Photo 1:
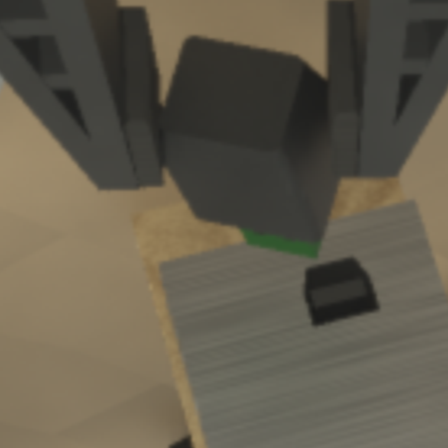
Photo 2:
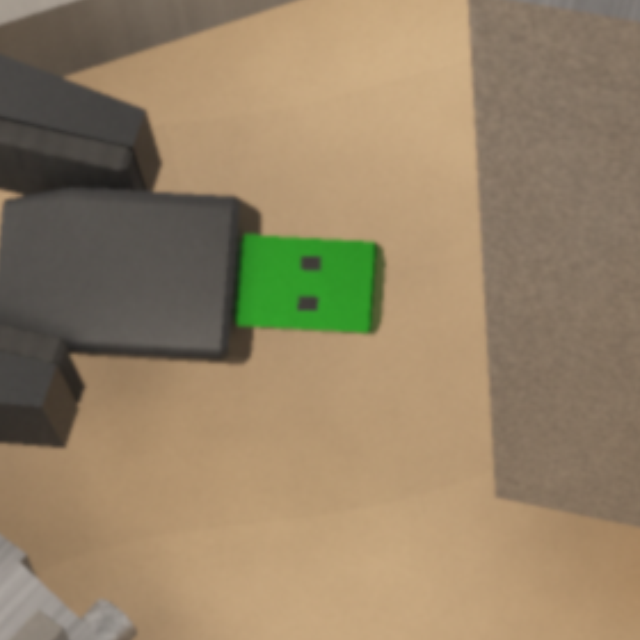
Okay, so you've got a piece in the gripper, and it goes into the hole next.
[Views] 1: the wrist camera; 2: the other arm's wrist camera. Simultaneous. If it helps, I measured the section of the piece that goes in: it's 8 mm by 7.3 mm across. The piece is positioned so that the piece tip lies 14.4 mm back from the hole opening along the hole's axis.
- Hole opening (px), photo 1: (338, 290)
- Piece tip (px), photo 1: (291, 222)
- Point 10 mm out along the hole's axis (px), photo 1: (339, 256)
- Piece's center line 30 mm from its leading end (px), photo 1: (237, 107)
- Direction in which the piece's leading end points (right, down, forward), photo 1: [0.12, 0.25, 0.96]
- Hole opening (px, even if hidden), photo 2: (547, 255)
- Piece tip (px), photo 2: (379, 289)
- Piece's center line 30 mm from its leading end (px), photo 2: (47, 271)
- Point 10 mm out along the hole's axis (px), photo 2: (438, 234)
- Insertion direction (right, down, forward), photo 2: [0.97, 0.17, -0.15]
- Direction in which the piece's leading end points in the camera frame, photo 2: [1.00, 0.05, -0.05]
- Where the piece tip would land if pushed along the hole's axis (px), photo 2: (535, 320)
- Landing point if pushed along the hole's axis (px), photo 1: (292, 272)

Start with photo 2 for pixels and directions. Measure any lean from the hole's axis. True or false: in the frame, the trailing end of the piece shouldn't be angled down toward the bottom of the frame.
True

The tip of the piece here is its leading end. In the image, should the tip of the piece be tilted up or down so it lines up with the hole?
down

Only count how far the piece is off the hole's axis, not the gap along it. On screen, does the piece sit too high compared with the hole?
No

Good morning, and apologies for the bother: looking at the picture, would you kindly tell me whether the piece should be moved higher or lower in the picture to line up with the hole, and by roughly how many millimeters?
Higher, by 5.8 mm

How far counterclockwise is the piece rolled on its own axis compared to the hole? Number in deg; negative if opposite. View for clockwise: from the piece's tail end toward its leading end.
-31

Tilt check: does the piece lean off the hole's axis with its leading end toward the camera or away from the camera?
Away
